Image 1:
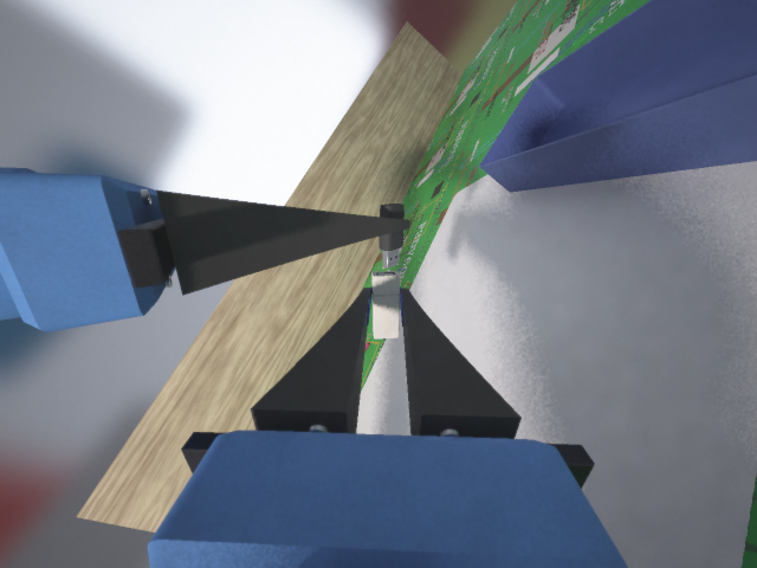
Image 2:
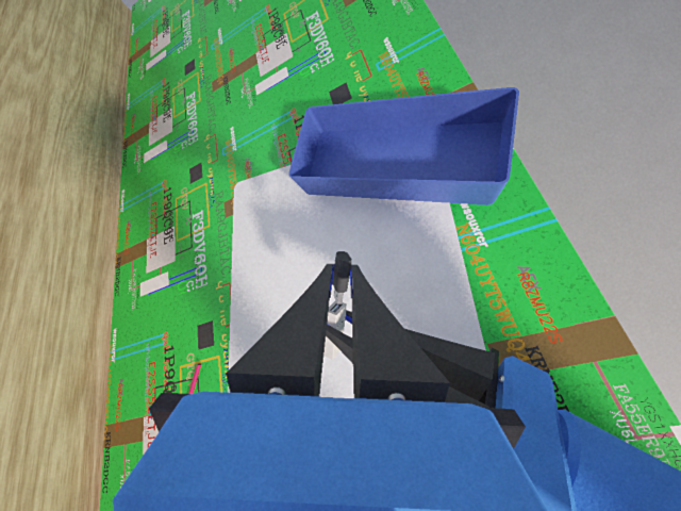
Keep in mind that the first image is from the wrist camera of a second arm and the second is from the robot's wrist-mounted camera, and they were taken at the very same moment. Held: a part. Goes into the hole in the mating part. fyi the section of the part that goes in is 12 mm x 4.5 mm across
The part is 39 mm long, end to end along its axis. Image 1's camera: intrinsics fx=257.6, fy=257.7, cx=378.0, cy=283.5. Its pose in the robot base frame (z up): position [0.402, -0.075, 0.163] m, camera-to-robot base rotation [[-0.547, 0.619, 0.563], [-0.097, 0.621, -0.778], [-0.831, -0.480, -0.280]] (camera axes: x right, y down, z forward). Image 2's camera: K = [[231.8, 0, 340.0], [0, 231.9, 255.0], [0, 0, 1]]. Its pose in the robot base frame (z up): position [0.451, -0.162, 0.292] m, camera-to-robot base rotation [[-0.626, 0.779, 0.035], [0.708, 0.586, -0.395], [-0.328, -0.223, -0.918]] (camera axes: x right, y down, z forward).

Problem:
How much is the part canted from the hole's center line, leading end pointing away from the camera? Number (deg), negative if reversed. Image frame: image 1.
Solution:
3
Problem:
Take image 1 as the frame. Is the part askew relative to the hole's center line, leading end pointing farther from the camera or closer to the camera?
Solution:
Farther
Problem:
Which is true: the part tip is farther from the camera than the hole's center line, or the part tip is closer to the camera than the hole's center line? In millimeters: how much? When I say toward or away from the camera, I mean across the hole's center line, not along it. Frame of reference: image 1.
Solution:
1.6 mm farther
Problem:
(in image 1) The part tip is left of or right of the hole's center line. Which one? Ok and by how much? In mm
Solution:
3.2 mm right
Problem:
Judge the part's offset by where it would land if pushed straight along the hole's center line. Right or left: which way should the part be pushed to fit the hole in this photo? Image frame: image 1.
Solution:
It should be pushed to the left.
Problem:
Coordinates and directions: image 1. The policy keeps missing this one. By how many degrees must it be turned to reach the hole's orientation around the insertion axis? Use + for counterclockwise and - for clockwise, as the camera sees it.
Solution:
-43°
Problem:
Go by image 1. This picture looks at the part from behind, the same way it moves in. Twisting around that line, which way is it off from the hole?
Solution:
Counterclockwise.
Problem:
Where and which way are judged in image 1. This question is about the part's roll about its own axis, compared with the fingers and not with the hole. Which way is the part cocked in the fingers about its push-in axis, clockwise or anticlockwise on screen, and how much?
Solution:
anticlockwise, 17°
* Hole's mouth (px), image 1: [385, 273]
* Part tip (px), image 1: [390, 265]
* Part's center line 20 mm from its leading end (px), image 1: [391, 235]
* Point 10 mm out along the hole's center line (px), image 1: [386, 258]
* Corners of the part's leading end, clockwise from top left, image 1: [382, 266], [393, 262], [399, 264], [387, 268]
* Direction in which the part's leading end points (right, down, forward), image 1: [0.00, 0.92, 0.39]
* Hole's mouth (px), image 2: [336, 307]
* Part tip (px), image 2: [337, 299]
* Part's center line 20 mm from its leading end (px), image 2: [340, 278]
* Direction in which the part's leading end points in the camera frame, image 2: [-0.13, 0.90, 0.42]
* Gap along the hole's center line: 5.1 mm
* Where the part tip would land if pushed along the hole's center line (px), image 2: [337, 304]
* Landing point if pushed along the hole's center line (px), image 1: [390, 272]
